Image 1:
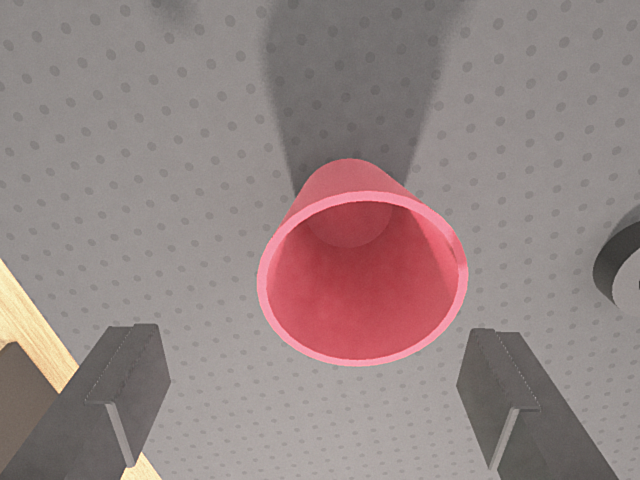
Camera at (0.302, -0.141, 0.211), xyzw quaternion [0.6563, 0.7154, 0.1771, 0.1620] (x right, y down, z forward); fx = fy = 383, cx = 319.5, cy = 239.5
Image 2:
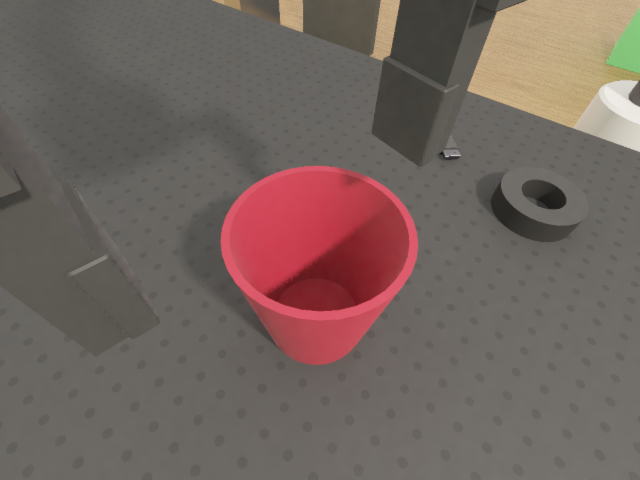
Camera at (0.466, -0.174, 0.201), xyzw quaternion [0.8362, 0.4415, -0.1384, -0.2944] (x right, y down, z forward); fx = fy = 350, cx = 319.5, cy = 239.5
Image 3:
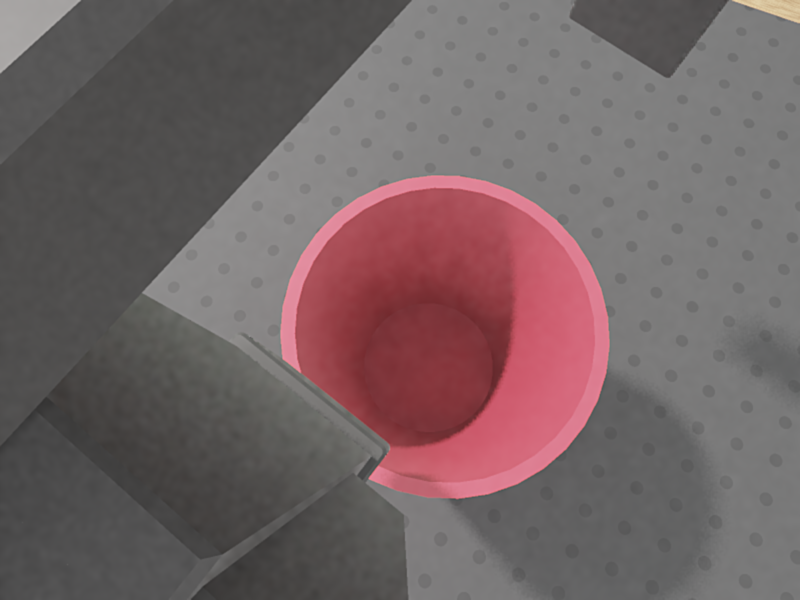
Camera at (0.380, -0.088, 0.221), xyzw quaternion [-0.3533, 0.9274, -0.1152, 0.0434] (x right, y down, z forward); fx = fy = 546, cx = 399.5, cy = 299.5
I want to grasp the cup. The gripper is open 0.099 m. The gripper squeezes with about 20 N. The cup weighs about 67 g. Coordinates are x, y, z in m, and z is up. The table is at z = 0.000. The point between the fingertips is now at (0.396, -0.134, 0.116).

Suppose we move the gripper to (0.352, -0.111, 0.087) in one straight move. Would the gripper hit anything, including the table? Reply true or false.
false

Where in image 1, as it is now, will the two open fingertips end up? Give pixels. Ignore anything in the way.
(248, 203) and (532, 207)

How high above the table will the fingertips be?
0.087 m
